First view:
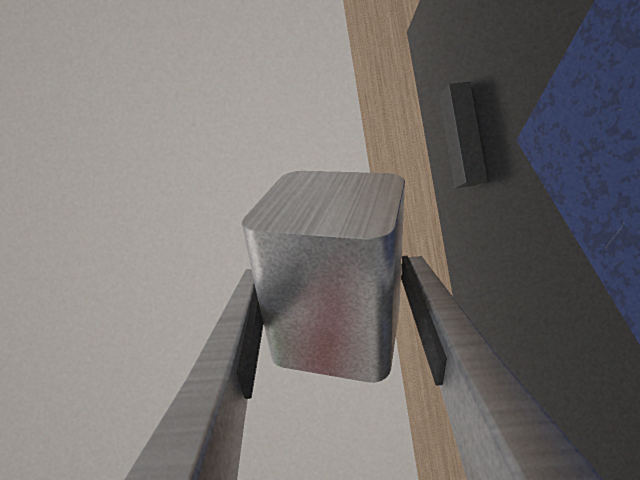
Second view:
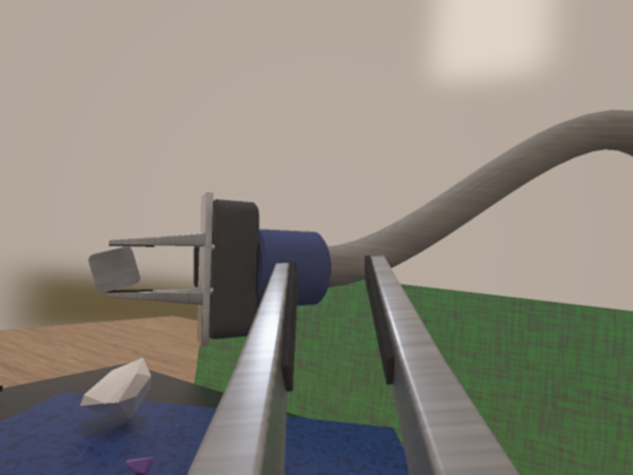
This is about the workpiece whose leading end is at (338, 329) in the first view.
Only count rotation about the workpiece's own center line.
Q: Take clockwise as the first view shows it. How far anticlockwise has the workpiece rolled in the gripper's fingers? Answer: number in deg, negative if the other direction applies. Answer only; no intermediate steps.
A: -16.3

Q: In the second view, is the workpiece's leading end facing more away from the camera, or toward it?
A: toward
